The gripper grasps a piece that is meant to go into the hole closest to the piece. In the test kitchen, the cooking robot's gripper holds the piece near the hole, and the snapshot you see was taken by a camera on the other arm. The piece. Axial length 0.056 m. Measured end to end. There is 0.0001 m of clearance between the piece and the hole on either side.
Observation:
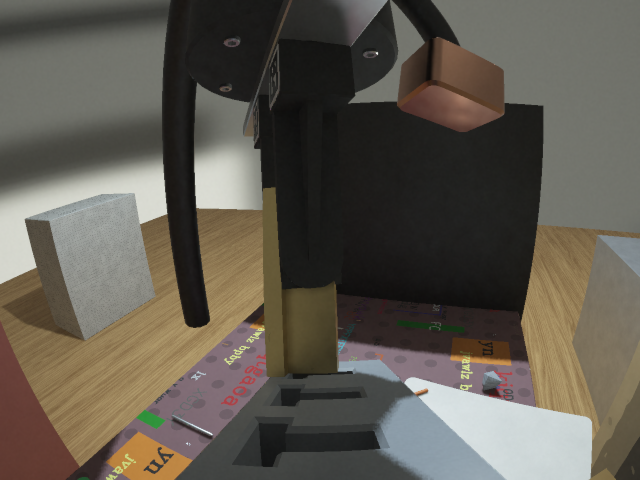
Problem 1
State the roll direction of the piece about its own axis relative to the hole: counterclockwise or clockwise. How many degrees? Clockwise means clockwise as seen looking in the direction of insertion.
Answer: Clockwise, 5°
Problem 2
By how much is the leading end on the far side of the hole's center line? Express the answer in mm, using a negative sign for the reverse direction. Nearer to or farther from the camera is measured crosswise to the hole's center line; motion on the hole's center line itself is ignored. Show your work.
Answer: Leading end at (305, 370), hole at (320, 371)
Gap along the axis ≈ 0.9 mm
Pushed straight in, it lands at (306, 373)
Its miss has a component of 0.9 px toward the camera
Scale that way ≈ 0.55 px/mm
Offset = 0.9 / 0.55 = 1.6 mm
So: -1.6
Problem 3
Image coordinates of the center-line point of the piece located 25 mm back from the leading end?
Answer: (303, 291)
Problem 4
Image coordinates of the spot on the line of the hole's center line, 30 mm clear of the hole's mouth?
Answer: (317, 278)
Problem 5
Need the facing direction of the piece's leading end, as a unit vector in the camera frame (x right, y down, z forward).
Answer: [0.03, 0.99, -0.17]
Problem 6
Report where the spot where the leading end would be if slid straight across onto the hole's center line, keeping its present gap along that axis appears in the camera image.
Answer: (320, 369)
